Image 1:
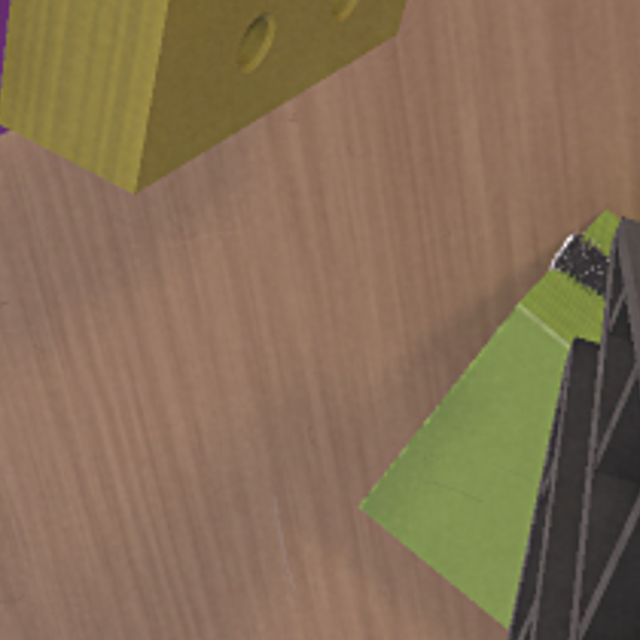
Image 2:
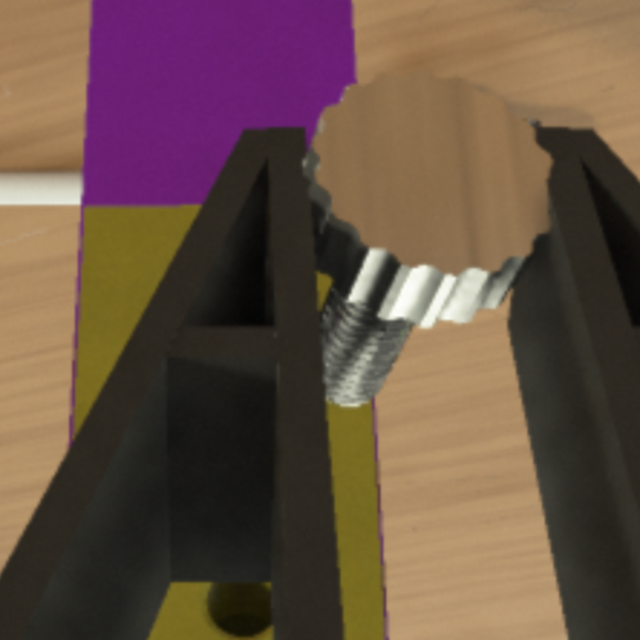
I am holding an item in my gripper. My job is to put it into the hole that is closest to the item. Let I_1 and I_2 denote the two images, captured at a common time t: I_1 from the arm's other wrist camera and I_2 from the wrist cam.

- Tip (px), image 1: (562, 247)
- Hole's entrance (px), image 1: (256, 43)
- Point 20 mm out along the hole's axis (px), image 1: (409, 120)
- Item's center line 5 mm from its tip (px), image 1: (599, 272)
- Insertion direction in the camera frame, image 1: [-0.89, -0.45, 0.11]
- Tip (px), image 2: (342, 368)
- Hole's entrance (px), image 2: (243, 598)
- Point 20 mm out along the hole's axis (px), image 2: (246, 504)
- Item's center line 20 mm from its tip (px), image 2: (421, 199)
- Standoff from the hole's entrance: 41.3 mm
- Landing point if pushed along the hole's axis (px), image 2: (315, 591)
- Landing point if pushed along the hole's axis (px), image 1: (249, 88)
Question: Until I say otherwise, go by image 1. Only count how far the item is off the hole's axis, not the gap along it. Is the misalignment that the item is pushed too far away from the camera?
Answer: Yes
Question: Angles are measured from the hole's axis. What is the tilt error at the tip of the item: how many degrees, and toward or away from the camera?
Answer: 7° toward the camera
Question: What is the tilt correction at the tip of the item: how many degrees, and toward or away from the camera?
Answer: 7° away from the camera
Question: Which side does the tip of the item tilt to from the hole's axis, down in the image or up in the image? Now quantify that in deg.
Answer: Up, 8°
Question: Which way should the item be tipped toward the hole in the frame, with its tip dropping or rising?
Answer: dropping
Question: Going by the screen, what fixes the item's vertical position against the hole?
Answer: Bring it higher
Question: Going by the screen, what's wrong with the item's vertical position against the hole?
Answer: It's low
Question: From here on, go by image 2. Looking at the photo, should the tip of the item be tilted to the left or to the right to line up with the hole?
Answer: To the right.
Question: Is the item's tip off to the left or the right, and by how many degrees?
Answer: The left, 10°
